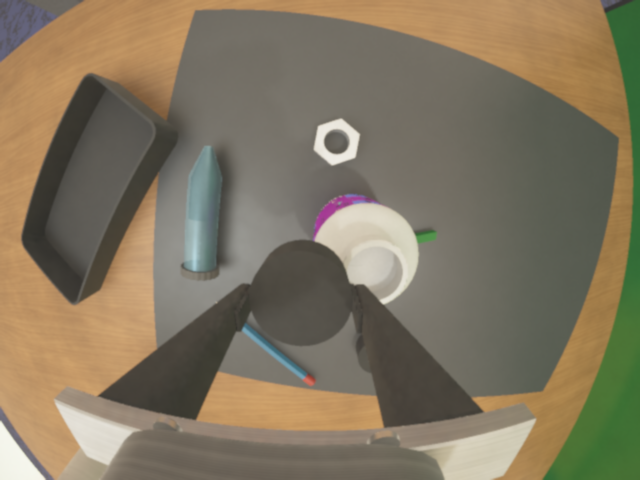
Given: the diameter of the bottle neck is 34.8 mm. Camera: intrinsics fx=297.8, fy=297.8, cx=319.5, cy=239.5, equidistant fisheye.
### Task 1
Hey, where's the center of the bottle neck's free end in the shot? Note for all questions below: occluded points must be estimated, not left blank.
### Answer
[375, 274]

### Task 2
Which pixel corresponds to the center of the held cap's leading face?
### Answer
[303, 283]

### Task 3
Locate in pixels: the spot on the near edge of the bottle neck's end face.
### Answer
[369, 242]

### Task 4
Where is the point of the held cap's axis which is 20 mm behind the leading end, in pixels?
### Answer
[300, 300]

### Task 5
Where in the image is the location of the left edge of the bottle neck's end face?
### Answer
[342, 281]

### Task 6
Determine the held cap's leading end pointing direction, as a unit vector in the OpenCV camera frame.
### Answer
[0.00, -0.20, 0.98]

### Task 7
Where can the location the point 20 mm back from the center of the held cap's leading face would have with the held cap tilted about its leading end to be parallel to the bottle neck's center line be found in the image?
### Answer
[300, 301]

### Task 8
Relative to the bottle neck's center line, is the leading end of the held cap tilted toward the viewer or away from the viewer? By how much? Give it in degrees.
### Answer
Away, 0.9 deg

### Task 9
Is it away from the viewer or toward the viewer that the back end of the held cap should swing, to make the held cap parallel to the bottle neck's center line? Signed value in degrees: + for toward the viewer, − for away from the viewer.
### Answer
-0.9

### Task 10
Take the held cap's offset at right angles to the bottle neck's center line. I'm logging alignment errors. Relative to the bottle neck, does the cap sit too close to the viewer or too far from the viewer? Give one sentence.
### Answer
It sits too close to the viewer.

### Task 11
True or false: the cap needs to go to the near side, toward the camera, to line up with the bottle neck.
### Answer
False

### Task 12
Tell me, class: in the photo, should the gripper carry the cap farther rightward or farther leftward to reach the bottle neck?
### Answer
It should carry it farther rightward.
